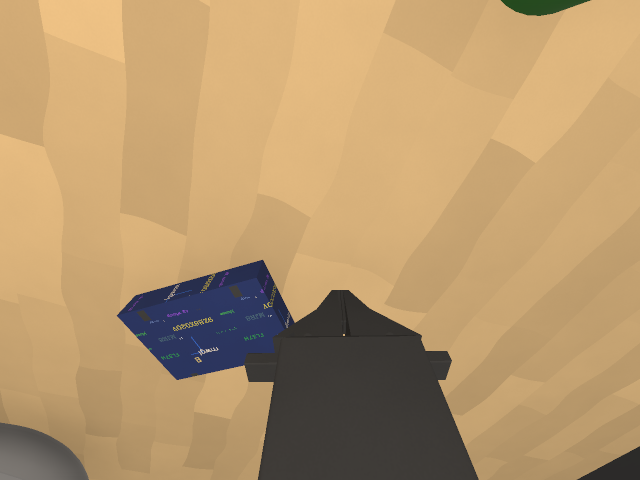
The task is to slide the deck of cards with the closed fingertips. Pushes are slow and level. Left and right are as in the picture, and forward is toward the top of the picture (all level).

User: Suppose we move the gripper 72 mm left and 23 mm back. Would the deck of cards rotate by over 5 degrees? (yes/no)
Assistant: no

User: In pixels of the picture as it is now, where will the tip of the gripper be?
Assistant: (230, 322)

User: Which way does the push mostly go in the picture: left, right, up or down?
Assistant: left
